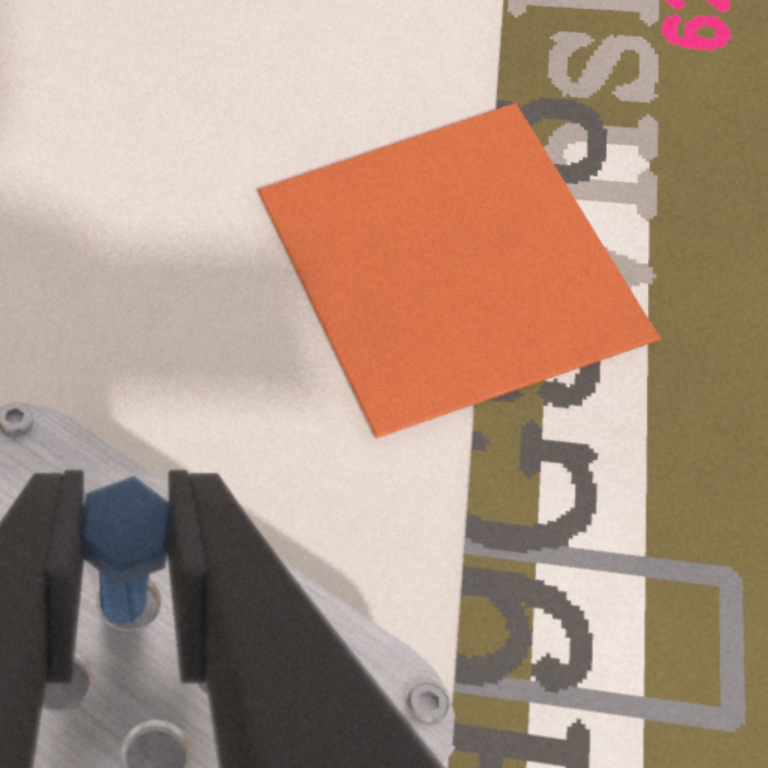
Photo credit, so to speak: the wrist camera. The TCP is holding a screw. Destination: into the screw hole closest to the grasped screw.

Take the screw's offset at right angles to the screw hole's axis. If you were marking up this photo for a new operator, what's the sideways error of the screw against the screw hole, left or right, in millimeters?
Left, 0.7 mm
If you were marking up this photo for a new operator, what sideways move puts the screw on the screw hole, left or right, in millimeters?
Right, 0.7 mm
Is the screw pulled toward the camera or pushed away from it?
pulled
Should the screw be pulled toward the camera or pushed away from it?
pushed
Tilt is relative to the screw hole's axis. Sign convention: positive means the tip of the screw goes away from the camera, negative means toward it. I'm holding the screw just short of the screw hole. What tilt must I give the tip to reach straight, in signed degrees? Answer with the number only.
-10
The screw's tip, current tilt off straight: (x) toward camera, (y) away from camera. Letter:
y
